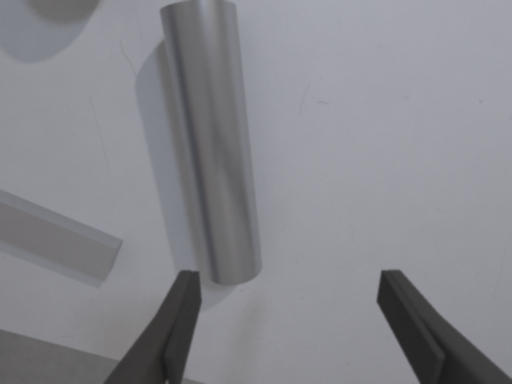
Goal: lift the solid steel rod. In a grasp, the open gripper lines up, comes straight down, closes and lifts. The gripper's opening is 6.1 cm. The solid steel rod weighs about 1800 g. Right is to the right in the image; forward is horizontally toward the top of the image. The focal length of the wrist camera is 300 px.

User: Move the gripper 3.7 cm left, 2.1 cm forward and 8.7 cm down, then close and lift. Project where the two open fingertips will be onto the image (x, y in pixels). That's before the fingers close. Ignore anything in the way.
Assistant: [163, 162] and [266, 161]

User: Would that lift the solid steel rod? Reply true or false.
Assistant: false

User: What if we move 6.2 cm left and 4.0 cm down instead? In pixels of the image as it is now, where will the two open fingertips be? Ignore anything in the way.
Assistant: [84, 230] and [213, 229]

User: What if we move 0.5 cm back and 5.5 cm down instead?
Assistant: [220, 226] and [337, 225]
